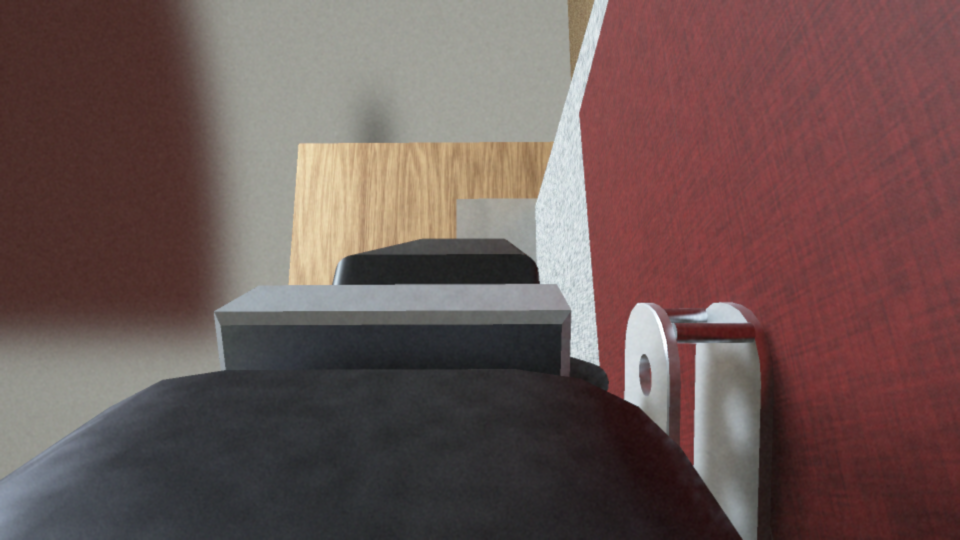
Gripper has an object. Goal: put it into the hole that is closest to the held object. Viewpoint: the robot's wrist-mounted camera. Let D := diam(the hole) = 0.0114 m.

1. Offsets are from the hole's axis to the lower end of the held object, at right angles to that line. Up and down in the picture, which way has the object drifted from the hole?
Down

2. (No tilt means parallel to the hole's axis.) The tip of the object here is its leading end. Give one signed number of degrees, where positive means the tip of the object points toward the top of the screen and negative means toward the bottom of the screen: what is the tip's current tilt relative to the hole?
-17

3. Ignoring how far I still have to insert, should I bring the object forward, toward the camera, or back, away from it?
I should bring it forward.
